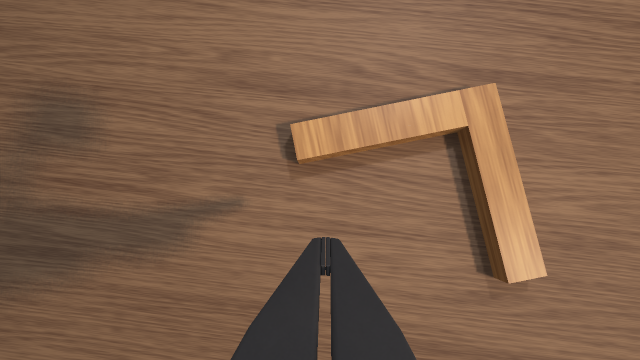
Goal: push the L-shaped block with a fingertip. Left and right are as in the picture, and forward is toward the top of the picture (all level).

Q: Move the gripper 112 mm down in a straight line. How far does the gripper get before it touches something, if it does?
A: About 91 mm
